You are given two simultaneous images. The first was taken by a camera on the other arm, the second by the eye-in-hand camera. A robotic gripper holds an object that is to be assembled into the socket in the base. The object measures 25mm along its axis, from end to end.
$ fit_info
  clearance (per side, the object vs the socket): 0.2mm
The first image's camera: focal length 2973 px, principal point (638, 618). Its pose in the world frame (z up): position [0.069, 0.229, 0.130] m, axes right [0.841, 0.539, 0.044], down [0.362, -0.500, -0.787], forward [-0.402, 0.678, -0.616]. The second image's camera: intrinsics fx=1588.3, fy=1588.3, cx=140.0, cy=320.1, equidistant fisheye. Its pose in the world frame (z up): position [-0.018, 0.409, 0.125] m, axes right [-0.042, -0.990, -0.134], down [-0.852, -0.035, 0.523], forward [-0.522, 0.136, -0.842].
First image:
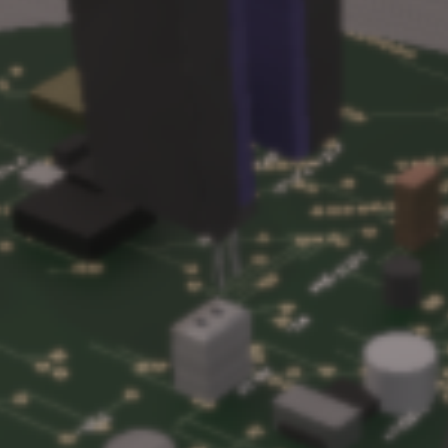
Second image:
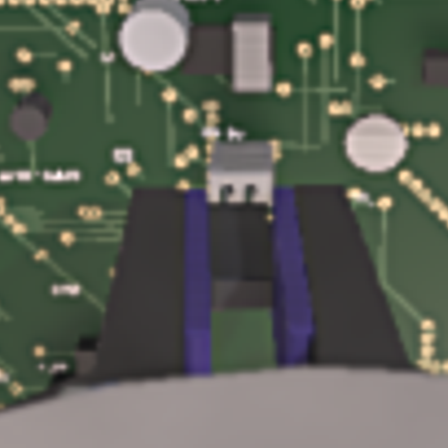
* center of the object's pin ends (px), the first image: (227, 279)
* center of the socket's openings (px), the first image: (210, 316)
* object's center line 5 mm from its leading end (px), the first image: (225, 239)
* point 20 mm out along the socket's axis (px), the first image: (201, 139)
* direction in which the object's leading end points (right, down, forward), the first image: [-0.05, 0.70, 0.71]
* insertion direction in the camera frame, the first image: [-0.04, 0.79, 0.62]
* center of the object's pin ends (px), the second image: (235, 191)
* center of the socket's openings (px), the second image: (239, 190)
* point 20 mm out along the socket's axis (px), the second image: (222, 280)
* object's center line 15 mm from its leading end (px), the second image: (239, 250)
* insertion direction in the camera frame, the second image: [0.13, -0.52, 0.84]
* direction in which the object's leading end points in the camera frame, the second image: [0.03, -0.46, 0.89]
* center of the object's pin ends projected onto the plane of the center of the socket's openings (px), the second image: (239, 169)
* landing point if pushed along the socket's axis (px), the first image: (229, 324)
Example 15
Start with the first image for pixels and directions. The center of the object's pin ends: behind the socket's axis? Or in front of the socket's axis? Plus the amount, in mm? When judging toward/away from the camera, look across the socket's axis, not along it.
2 mm in front
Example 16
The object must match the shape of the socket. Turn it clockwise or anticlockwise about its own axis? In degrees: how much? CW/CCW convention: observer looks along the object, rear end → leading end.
Hard to tell from this view: somewhere between 21 degrees clockwise and 14 degrees anticlockwise. I'd look again from closer, or from another side.
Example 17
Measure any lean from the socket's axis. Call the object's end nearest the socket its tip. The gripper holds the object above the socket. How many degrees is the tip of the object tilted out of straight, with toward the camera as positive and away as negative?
-8°
